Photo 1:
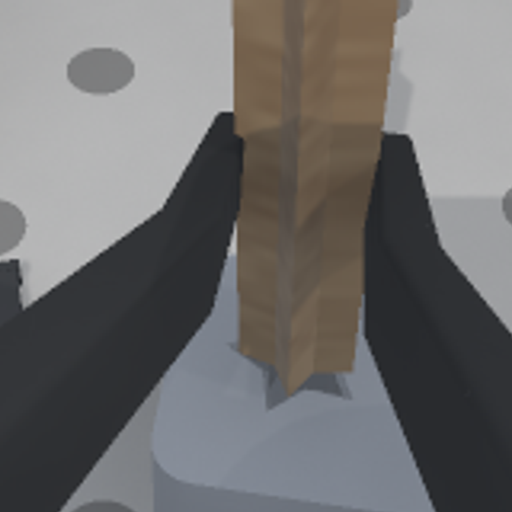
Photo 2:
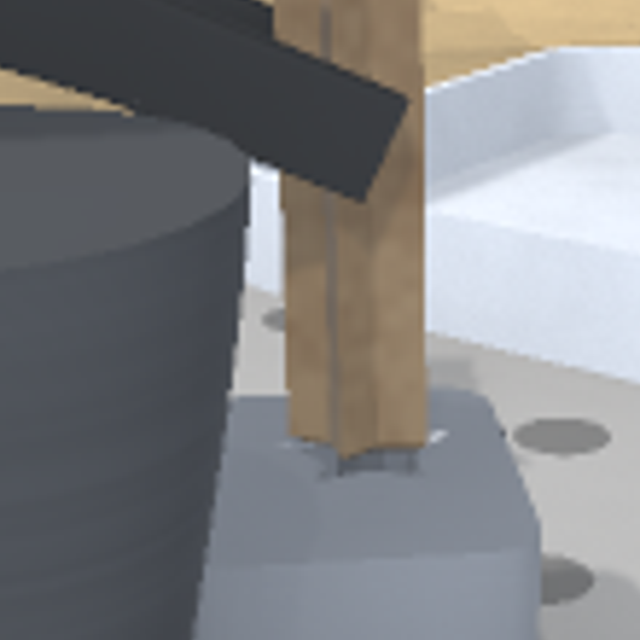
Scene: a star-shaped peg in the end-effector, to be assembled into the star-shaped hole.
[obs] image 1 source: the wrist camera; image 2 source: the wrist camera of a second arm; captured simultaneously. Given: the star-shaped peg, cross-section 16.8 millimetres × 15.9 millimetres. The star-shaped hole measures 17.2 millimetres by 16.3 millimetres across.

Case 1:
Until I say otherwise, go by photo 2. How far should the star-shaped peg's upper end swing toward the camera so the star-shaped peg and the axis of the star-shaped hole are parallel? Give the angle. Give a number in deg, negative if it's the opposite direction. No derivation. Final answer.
3
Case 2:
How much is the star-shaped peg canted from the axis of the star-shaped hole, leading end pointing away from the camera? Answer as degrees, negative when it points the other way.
-3
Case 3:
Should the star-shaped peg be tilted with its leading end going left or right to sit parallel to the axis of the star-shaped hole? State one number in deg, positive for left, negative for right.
0
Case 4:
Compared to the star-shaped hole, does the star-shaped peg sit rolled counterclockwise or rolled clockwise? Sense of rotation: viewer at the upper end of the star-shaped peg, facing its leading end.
counterclockwise
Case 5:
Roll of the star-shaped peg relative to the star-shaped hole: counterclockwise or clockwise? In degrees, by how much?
counterclockwise, 14°
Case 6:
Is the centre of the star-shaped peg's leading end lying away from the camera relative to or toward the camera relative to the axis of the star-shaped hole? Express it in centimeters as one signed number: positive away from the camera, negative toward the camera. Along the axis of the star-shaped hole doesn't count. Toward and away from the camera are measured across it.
0.0
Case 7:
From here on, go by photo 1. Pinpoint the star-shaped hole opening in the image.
(297, 354)
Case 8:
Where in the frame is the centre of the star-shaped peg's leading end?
(298, 350)
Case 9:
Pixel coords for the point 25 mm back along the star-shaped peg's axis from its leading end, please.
(304, 242)
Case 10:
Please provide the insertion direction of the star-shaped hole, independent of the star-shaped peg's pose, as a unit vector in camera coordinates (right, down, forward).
[-0.03, 0.64, 0.77]
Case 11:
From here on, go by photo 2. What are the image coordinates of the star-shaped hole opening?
(363, 449)
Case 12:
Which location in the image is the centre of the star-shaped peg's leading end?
(363, 440)
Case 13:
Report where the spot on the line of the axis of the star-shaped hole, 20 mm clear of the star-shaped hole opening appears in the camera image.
(360, 287)
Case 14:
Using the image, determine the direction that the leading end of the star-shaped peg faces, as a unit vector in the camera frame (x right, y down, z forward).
[0.02, 0.95, 0.32]
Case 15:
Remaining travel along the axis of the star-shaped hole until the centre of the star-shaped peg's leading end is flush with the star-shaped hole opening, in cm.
0.1 cm
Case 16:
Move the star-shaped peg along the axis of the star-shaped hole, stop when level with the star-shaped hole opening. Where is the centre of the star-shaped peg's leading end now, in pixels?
(363, 449)
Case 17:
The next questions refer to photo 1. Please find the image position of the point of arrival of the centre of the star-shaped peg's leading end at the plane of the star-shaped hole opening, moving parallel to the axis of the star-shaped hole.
(297, 354)
